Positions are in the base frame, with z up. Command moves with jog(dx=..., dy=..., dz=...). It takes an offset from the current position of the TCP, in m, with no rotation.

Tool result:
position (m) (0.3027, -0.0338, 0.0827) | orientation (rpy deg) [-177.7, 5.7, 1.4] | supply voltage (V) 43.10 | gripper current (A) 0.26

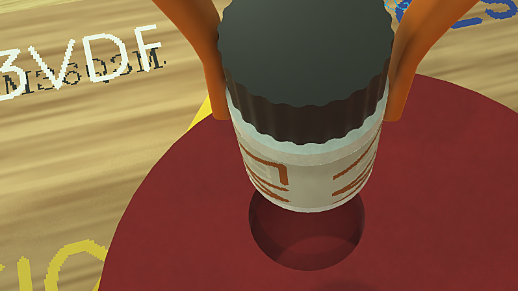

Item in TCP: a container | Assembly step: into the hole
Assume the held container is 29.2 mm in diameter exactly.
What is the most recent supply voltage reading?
43.10 V
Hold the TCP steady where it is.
jog(dx=0.0000, dy=0.0000, dz=0.0000)
